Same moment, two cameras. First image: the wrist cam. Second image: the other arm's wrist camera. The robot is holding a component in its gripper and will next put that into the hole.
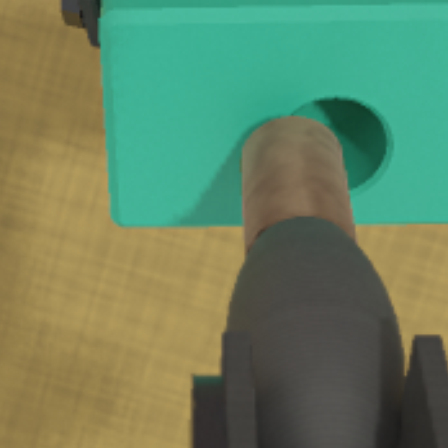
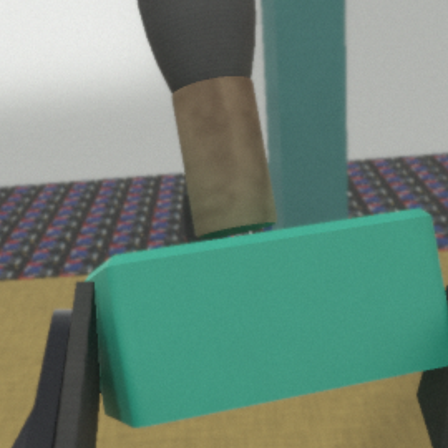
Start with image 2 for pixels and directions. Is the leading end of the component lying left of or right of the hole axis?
right
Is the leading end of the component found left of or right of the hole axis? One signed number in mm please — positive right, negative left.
4.6
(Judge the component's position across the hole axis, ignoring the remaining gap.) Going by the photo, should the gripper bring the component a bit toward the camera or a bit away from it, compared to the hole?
A bit toward the camera, 1.2 mm.
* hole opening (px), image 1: x=332, y=150
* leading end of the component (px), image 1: x=290, y=159
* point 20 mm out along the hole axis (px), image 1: x=349, y=253
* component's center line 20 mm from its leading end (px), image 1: x=302, y=265
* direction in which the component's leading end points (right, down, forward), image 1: [0.01, -0.65, 0.76]
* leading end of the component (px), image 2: x=236, y=230
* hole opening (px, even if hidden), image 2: x=205, y=251
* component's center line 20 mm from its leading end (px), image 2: x=211, y=84
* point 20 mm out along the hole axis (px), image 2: x=179, y=104
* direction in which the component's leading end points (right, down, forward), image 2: [0.17, 0.98, -0.01]
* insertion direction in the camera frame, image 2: [0.17, 0.98, -0.01]
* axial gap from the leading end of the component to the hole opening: 2.1 mm
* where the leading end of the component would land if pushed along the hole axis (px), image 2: x=239, y=246
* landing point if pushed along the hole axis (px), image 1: x=289, y=149
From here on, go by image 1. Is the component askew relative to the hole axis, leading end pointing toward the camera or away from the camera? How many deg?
0°
